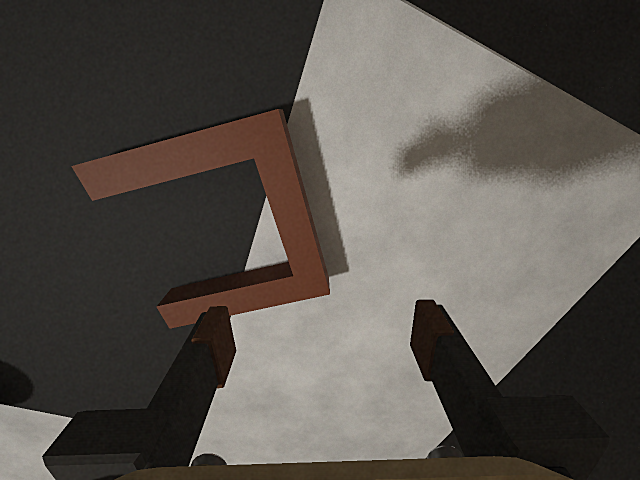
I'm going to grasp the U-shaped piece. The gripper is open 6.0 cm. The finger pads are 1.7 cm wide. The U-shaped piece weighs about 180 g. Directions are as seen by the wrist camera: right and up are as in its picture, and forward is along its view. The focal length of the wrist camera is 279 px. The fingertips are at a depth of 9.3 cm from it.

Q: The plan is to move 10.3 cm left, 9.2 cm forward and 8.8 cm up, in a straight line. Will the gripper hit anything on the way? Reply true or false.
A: true

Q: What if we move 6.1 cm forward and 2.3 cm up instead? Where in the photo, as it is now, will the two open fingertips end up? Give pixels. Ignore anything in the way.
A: (267, 252) and (376, 248)

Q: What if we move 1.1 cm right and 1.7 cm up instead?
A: (264, 278) and (443, 272)

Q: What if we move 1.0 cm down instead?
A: (232, 358) and (412, 352)

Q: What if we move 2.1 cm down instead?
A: (232, 393) and (412, 387)
